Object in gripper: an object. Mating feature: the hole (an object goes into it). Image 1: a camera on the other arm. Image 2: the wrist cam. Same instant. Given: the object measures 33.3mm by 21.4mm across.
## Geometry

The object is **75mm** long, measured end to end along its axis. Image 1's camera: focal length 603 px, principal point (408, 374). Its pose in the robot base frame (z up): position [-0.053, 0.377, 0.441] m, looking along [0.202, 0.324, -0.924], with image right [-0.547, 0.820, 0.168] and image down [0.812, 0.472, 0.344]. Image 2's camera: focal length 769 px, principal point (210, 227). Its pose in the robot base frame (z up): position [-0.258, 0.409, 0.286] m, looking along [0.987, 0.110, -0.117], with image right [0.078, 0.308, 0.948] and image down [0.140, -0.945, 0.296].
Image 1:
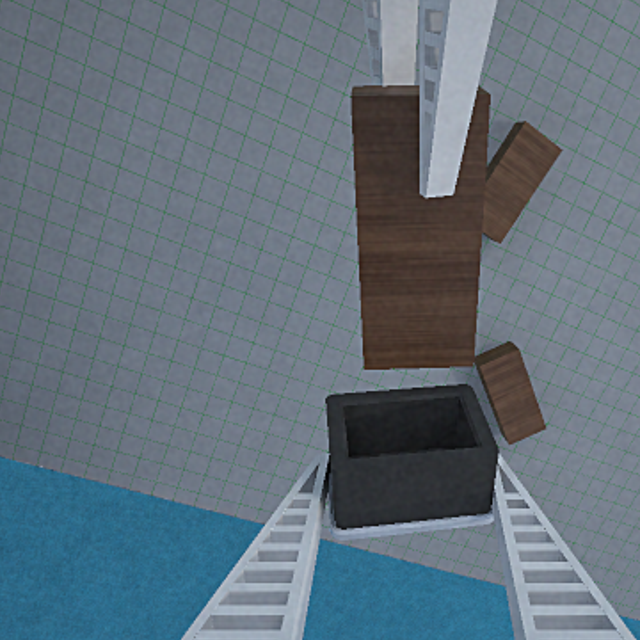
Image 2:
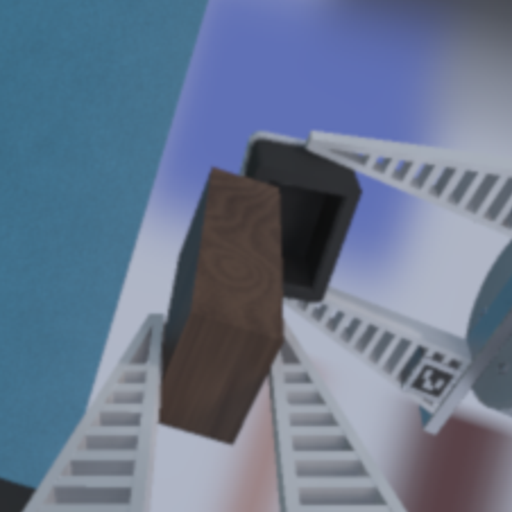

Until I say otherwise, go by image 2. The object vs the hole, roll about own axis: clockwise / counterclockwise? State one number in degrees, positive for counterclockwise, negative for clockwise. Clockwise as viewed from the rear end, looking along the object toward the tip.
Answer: -6
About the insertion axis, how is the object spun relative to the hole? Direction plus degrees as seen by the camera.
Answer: CW 6°
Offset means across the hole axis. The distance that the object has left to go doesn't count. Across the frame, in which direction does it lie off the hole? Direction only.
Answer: left
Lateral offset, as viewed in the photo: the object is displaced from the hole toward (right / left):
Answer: Left
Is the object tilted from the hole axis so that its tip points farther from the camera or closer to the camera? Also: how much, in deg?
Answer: 0°
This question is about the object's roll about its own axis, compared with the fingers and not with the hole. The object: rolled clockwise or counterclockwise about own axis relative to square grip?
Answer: Clockwise
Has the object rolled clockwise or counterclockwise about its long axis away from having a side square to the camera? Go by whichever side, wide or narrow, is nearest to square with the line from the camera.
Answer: Clockwise
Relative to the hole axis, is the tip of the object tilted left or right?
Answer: Right
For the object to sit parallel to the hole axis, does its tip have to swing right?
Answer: No
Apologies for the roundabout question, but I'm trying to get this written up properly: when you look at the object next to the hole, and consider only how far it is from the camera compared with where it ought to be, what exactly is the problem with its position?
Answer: It's too close to the camera
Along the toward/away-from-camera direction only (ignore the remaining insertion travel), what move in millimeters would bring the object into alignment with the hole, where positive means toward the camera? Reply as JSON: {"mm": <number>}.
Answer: {"mm": -13.8}
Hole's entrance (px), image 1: (407, 423)
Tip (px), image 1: (416, 351)
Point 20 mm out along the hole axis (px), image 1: (409, 366)
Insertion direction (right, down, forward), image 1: [-0.02, 0.83, 0.56]
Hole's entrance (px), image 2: (291, 238)
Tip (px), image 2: (227, 222)
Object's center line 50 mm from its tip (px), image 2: (218, 316)
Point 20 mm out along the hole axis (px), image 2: (297, 270)
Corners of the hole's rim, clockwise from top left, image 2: (269, 182), (343, 197), (311, 290), (242, 276)
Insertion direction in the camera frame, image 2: [0.01, -0.49, 0.87]
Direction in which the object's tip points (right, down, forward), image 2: [0.06, -0.49, 0.87]
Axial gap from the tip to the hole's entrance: 9.9 mm
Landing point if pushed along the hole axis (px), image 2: (226, 207)
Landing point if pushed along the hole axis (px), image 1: (416, 376)
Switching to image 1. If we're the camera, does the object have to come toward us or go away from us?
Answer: toward us
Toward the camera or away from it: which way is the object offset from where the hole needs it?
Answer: Away
